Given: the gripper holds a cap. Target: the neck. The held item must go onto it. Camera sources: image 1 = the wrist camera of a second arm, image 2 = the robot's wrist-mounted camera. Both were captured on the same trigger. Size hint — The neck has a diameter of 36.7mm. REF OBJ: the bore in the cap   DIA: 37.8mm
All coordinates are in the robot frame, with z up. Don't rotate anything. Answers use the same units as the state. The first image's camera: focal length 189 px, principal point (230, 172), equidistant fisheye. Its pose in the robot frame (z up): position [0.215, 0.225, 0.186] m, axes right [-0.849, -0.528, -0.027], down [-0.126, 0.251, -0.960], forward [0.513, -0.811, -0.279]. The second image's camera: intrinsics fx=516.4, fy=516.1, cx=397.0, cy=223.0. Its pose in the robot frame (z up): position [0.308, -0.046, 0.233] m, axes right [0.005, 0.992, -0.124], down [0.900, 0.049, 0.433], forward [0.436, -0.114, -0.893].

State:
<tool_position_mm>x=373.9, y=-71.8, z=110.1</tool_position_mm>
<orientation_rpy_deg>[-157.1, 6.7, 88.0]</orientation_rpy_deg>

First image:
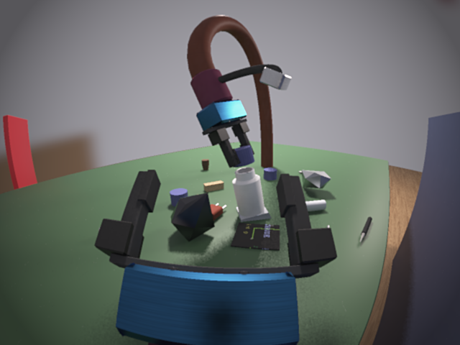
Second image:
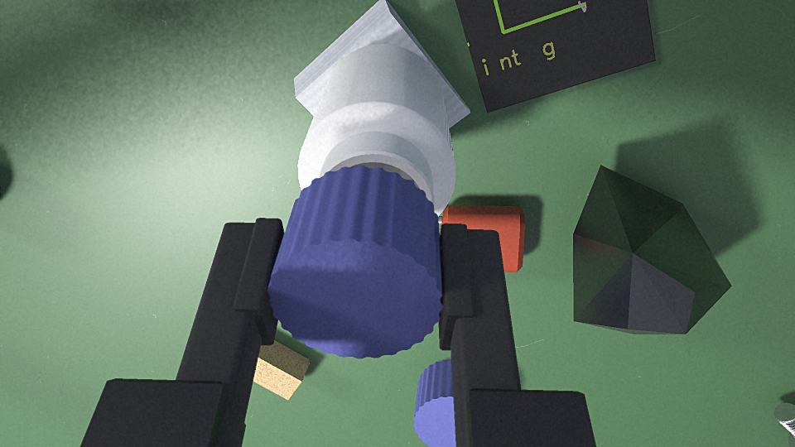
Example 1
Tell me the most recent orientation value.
[-157.1, 6.7, 88.0]
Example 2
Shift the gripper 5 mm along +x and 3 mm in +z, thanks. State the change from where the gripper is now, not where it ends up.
x=5.0, y=0.0, z=3.0
